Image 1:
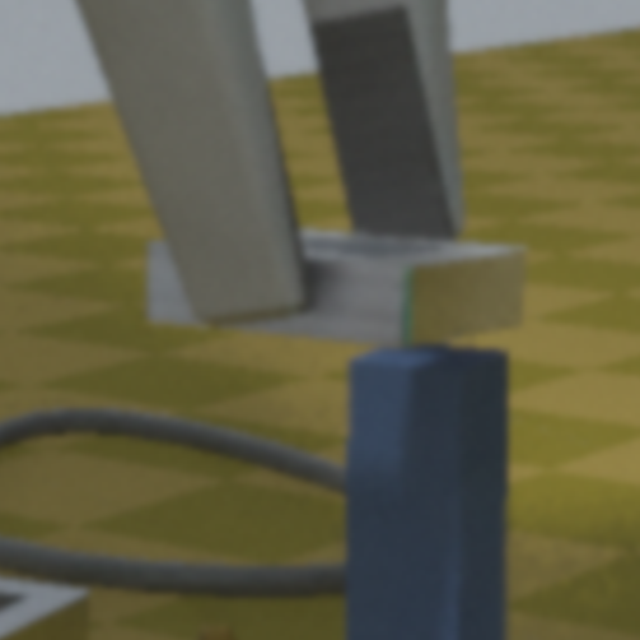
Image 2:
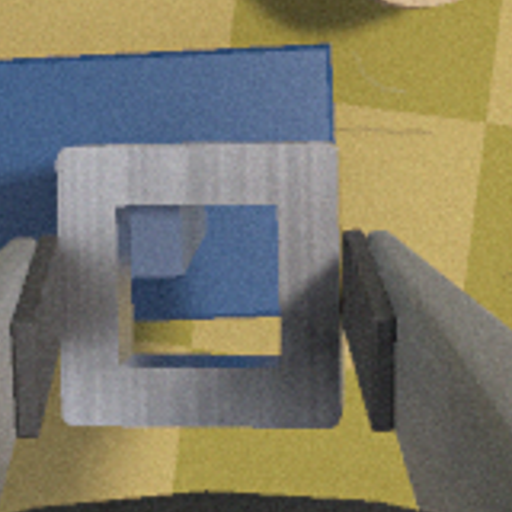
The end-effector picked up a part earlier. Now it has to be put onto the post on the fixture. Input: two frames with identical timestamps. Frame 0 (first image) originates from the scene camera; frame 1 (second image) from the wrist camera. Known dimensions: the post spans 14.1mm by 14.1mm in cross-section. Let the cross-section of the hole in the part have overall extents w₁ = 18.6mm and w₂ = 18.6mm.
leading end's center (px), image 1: (337, 324)
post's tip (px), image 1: (429, 355)
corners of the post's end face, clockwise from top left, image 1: (347, 360), (399, 339), (510, 349), (461, 371)
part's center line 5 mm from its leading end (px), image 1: (339, 279)
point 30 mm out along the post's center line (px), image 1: (432, 94)
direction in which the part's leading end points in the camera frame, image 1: [-0.04, 0.99, 0.09]
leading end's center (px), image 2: (207, 277)
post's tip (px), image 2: (123, 221)
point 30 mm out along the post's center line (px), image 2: (92, 244)
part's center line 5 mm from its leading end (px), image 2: (202, 282)
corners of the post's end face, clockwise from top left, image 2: (64, 166), (177, 161), (182, 275), (69, 280)
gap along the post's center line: 4.7 mm
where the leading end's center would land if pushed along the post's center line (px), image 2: (209, 272)
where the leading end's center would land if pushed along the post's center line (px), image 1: (336, 365)

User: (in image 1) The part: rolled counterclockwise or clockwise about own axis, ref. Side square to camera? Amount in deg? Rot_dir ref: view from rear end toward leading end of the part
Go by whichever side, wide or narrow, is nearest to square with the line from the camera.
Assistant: clockwise, 27 degrees

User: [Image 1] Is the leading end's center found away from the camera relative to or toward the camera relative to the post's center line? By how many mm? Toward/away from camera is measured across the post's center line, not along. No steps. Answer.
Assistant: toward, 6.6 mm

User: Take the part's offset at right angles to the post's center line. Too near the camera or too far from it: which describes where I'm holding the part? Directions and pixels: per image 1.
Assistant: Too near the camera.

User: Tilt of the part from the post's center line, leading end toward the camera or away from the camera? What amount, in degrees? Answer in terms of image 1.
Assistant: toward, 4 degrees

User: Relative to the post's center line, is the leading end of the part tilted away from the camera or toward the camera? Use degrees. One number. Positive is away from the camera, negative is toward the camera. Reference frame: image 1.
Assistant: -4
